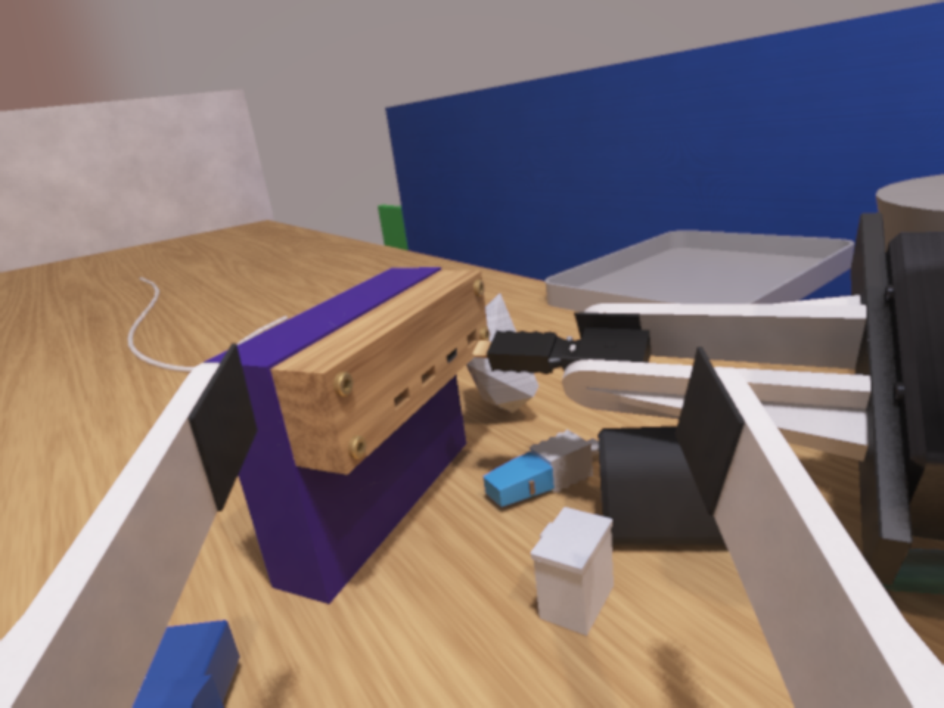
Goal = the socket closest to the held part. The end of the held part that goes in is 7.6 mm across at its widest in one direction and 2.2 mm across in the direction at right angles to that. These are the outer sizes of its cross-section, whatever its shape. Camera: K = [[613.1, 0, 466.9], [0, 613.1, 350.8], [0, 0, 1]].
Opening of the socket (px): [451, 355]
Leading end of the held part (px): [476, 349]
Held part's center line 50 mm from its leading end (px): [616, 355]
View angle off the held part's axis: 66°
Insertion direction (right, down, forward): [-0.90, -0.05, 0.44]
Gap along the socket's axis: 8.2 mm
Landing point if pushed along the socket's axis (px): [455, 348]
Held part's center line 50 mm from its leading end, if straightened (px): [615, 357]

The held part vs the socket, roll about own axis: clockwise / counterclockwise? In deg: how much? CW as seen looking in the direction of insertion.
Unclear from this view: probably between 7° clockwise and 26° counterclockwise. I'd look again from closer, or from another side.

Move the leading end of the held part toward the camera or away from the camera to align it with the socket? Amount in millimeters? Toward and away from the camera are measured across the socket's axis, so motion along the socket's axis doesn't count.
Toward, 2.8 mm

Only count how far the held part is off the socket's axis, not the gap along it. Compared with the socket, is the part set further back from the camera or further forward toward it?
Further back

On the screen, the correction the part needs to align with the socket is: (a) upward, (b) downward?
(b) downward

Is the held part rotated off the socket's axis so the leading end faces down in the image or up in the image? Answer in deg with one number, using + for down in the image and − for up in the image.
1
